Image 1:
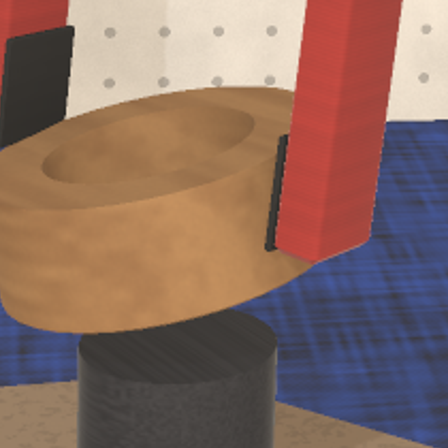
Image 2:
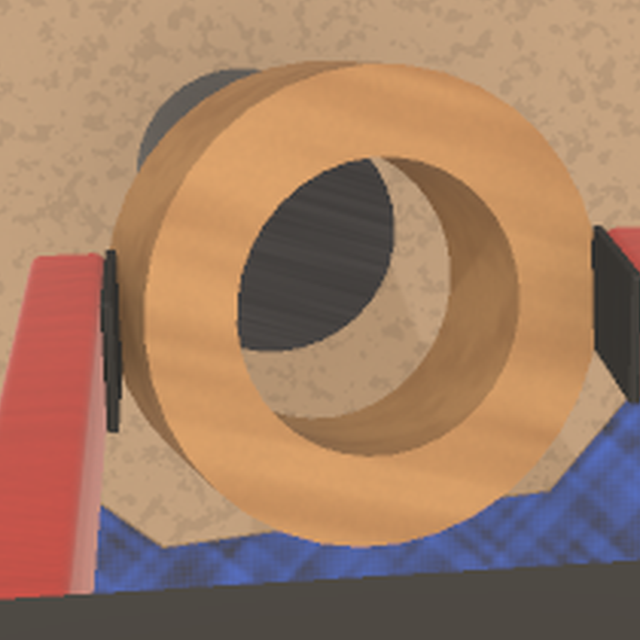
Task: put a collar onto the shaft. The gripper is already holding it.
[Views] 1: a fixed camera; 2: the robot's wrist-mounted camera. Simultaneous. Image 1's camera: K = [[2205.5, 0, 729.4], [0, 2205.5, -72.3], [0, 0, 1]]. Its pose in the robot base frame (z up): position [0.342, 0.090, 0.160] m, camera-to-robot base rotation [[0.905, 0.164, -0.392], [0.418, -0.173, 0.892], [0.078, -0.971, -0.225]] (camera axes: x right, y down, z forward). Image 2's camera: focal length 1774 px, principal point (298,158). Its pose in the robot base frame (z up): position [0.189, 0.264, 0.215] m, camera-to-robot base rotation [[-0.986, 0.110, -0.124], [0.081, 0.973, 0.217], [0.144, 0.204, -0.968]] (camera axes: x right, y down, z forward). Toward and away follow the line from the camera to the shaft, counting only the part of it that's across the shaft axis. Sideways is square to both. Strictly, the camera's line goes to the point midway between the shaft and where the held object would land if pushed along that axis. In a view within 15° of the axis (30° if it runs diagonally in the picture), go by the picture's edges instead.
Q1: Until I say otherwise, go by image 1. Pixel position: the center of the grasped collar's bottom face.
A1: (174,260)
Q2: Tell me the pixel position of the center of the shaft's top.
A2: (178,342)
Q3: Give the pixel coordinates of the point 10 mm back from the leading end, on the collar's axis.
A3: (159,191)
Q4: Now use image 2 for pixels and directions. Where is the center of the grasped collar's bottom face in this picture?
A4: (323,282)
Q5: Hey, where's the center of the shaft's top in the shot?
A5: (275,235)
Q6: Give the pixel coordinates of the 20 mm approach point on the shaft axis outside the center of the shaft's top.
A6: (303,287)
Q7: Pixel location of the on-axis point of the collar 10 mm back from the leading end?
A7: (356,296)
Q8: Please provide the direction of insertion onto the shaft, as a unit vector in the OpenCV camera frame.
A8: [-0.14, -0.20, 0.97]
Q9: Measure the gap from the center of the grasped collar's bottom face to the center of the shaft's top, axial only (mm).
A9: 10.0
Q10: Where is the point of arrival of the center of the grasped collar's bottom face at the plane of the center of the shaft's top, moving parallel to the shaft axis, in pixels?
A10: (308,256)
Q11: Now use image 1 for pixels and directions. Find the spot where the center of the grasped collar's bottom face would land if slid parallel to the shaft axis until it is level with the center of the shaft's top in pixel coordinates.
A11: (172,329)
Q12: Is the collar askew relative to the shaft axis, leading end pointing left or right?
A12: Right
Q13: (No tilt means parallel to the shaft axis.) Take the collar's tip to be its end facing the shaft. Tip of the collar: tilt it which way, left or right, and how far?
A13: 12.2° to the left
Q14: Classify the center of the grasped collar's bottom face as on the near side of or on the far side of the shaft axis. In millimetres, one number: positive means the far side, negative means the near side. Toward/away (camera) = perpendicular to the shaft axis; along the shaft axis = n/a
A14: 4.2
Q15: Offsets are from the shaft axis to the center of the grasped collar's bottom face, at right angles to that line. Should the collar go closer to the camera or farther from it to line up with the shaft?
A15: Closer
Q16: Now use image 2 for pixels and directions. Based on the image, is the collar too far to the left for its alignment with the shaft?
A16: No
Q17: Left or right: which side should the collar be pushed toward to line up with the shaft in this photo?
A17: left
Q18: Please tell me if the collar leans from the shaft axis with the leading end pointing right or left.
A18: Left
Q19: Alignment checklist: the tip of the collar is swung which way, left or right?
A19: left
